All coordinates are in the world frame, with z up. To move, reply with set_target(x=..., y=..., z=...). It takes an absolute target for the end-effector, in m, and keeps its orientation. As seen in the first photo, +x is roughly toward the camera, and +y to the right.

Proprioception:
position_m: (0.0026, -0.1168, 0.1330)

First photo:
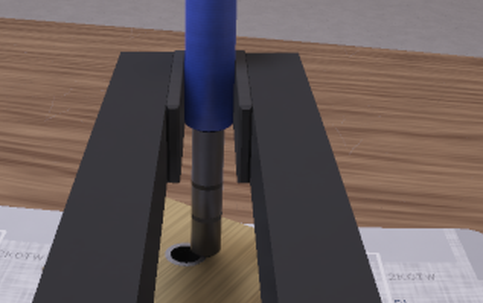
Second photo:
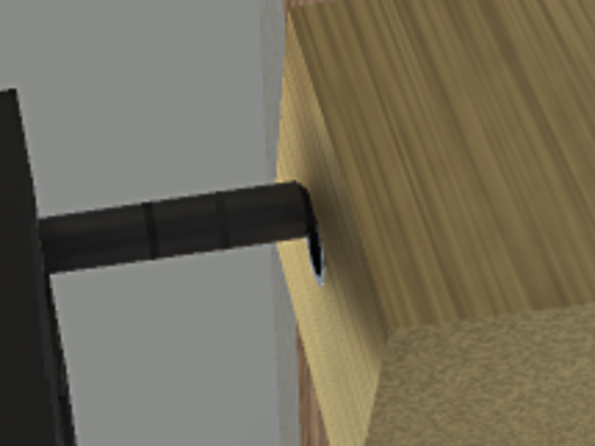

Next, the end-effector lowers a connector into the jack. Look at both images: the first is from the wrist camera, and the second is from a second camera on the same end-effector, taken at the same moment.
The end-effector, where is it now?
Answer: (0.0026, -0.1168, 0.1330)
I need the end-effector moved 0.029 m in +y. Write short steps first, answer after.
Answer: Now at (0.0026, -0.1168, 0.1330)
Move by (0.0000, 0.0290, 0.0000)
x: 0.0026 + 0.0000 = 0.0026
y: -0.1168 + 0.0290 = -0.0878
z: 0.1330 + 0.0000 = 0.1330
=> set_target(x=0.0026, y=-0.0878, z=0.1330)
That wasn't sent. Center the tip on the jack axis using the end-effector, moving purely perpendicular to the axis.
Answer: set_target(x=0.0034, y=-0.1210, z=0.1330)
